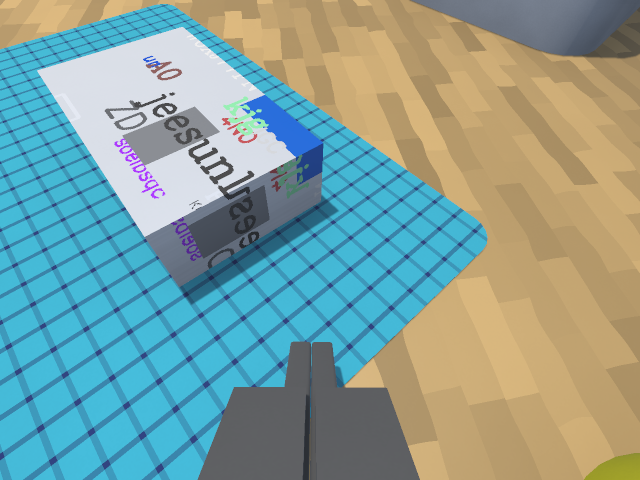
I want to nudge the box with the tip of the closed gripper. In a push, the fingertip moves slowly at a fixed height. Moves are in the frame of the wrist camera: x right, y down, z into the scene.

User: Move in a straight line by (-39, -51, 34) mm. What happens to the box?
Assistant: It slides along with almost no turn.
